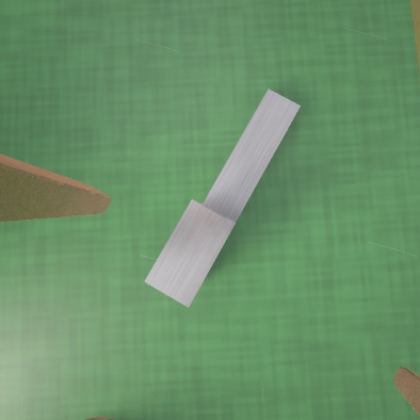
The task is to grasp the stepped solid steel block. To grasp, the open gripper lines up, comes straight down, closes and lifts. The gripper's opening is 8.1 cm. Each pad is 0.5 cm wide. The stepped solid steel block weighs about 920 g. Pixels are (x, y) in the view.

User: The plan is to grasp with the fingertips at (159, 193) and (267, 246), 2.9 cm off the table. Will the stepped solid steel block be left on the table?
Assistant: No.
